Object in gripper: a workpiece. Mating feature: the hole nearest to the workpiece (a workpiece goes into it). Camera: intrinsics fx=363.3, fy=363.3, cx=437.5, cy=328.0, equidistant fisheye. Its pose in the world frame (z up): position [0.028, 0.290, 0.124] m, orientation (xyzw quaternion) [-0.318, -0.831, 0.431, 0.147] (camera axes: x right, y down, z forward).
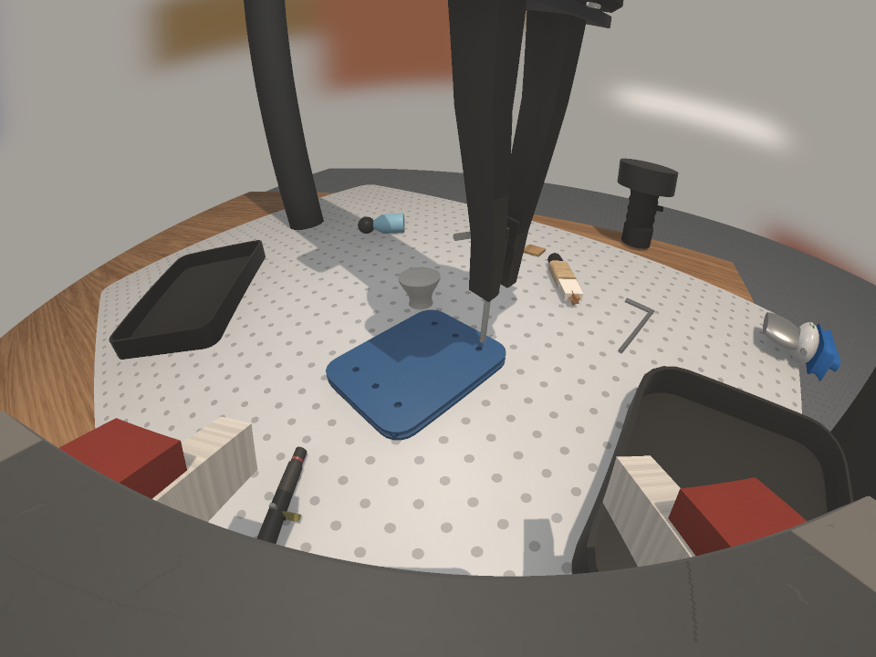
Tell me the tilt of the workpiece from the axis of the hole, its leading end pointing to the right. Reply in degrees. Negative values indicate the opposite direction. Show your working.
Leading end at (482, 341)
20 mm back along its center line: (486, 307)
If it were straight, that would be at (484, 308)
The difference has a component of 2.4 px to the right
At about 2.08 px/mm, that's 2.4 / 2.08 = 1.2 mm
Its upper end leans asin(1.2 / 20) = 3° that way, so its leading end points to the left
Final answer: -3
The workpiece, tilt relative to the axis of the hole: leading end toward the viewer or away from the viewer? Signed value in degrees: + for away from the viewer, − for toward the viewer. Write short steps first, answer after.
If it were straight, the workpiece would be seen about 52° from end-on
It's seen about 55° from end-on
Its upper end leans 55 - 52 = 3° away from the viewer, so its leading end points toward the viewer
Final answer: -3
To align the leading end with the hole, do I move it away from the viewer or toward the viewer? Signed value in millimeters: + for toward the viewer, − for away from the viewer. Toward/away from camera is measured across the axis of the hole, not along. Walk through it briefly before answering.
Leading end at (482, 341), hole at (478, 348)
Gap along the axis ≈ 4.2 mm
Pushed straight in, it lands at (482, 347)
Its miss has a component of 1.2 px away from the viewer
Scale that way ≈ 1.21 px/mm
Offset = 1.2 / 1.21 = 1.0 mm
Final answer: 1.0
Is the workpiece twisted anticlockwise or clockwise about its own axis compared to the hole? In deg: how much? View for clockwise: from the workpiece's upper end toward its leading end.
Hard to tell from this view: probably between 35° clockwise and 22° anticlockwise. A closer look or another angle would help.
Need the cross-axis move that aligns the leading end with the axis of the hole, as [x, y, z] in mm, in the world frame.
[1.9, -0.6, 0.0]
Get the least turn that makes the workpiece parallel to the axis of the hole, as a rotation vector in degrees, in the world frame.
[1, 4, 0]
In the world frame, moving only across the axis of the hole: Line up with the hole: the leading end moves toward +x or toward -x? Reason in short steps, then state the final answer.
Move to the right ≈ -1.7 mm, along [-0.67, 0.75, 0.00]
Move away from the viewer ≈ -1.0 mm, along [-0.75, -0.67, 0.00]
x: -1.7 × -0.67 + -1.0 × -0.75 = 1.9 mm
Final answer: +x
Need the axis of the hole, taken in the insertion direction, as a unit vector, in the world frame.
[0.00, 0.00, -1.00]
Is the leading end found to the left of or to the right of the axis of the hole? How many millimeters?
right, 1.7 mm
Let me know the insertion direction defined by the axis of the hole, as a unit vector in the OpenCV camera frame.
[0.03, 0.81, 0.59]
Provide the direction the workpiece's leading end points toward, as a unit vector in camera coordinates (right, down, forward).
[-0.03, 0.83, 0.56]
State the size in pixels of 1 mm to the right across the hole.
1.9
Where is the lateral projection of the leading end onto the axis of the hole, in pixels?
(479, 342)
